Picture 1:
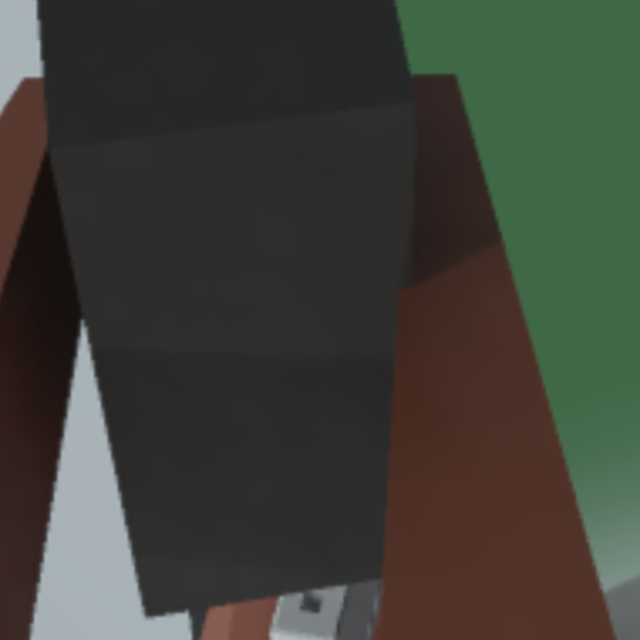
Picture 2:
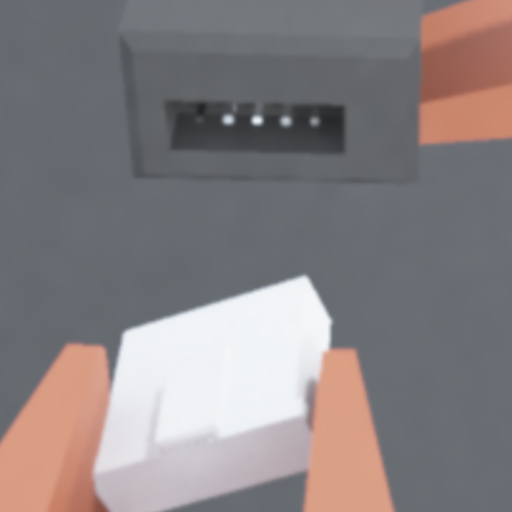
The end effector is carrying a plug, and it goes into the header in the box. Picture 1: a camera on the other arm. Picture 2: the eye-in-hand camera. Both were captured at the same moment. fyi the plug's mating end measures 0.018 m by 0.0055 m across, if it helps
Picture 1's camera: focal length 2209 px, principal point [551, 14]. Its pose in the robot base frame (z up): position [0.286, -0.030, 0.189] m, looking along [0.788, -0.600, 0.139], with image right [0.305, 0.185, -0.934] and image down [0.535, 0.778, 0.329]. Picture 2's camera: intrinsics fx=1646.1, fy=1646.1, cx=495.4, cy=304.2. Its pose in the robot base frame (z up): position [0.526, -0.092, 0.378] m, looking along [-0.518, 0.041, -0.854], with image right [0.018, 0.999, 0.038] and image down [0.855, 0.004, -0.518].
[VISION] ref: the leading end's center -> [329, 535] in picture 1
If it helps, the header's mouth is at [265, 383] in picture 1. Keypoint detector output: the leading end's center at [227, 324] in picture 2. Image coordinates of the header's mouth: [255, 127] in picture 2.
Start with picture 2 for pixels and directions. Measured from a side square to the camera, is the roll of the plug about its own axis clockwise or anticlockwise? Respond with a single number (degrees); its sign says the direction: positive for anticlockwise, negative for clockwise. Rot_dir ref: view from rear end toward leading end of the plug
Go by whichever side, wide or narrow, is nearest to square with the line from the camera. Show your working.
Across its leading end, its midline runs from [139, 351] to [317, 297]
Square to the camera, that would run from [128, 311] to [324, 337]
So it's rolled about 31° anticlockwise
Answer: 31
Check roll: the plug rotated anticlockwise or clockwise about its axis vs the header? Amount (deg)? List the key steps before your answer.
Across its leading end, its midline runs from [139, 351] to [317, 297]
Matched to the header, that would run from [129, 323] to [325, 325]
So it's rolled about 22° anticlockwise
Answer: 22° anticlockwise
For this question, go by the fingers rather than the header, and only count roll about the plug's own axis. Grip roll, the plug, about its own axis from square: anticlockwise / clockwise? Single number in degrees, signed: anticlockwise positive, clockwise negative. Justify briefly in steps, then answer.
Across its leading end, its midline runs from [139, 351] to [317, 297]
Square in the fingers, that would run from [129, 323] to [325, 325]
So it's rolled about 22° anticlockwise
Answer: 22
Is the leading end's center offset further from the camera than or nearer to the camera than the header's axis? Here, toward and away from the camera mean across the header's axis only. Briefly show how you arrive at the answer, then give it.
Picture 2: leading end at [227, 324], header at [255, 127]
Picture 1: leading end at [329, 535], header at [265, 383]
Let g be the gap along the axis, d the offset away from picture 2's camera, and s the offset to the right in picture 2
s ≈ 0.4 mm
In picture 2 it looks 18.2 mm out along the axis: 0.52 g + 0.85 d = 18.2
In picture 1 it looks 13.0 mm out along the axis: 0.48 g - 0.2 d + 0.85 s = 13.0
Solving: g = 28.1 mm, d = 4.2 mm
Answer: Further
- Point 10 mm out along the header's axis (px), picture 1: [270, 447]
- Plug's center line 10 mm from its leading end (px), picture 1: [335, 585]
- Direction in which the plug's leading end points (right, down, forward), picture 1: [0.03, -0.62, -0.78]
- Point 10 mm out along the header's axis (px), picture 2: [247, 180]
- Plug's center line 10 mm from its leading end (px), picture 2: [217, 397]
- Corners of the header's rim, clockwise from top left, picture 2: [164, 100], [344, 105], [345, 154], [168, 150]
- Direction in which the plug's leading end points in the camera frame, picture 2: [-0.04, -0.63, 0.78]
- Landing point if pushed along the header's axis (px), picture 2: [253, 162]
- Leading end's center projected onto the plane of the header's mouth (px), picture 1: [323, 369]
